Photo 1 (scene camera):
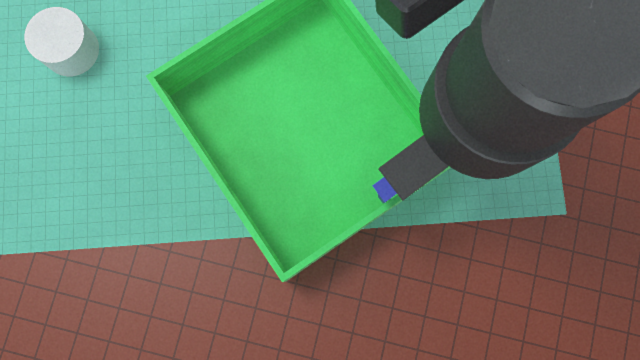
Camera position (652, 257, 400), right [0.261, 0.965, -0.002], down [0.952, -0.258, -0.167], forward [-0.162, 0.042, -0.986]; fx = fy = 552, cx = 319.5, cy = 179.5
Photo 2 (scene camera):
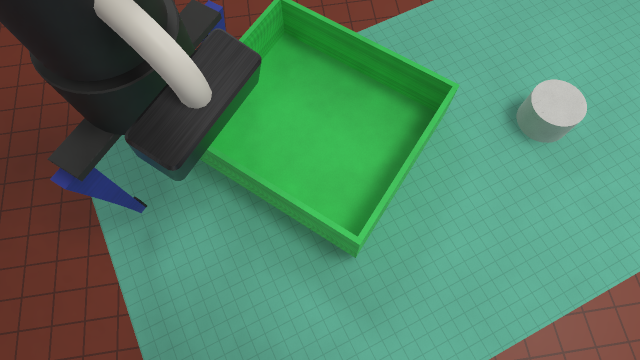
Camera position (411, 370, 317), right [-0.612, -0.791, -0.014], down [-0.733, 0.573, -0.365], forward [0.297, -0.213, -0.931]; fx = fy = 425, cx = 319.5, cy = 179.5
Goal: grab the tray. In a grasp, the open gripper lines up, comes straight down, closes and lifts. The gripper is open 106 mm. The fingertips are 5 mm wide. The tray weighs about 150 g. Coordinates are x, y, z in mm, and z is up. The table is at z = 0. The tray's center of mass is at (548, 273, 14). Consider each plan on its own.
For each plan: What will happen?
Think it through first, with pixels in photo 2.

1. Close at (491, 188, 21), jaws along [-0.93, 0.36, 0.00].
Open fingertips: (419, 59) and (472, 170)
Their height above the table: 21 mm
Way in: clear.
The fingers overlap it by 23 mm from their tips.
They meet a corner or a slope.
That's too steep for friction to hold.
Answer: It slips out as the fingers close.

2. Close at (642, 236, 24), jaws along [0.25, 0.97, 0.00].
Open fingertips: (225, 40) and (338, 1)
Their height above the table: 24 mm
Way in: clear.
The fingers overlap it by 20 mm from their tips.
They meet a corner or a slope.
That's too steep for friction to hold.
Answer: It slips out as the fingers close.

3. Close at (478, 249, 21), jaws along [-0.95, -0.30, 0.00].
Open fingertips: (338, 131) and (459, 204)
Their height above the table: 21 mm
Way in: clear.
The fingers overlap it by 23 mm from their tips.
Width at the pads: 4 mm
Once gripped, the pads press on it head-on.
Weight: about 150 g
Center of mass: (315, 123), 81 mm horizontally from the middle of where it's gripped
The pads can hold that.
Answer: It's held firmly, and lifts cleanly.
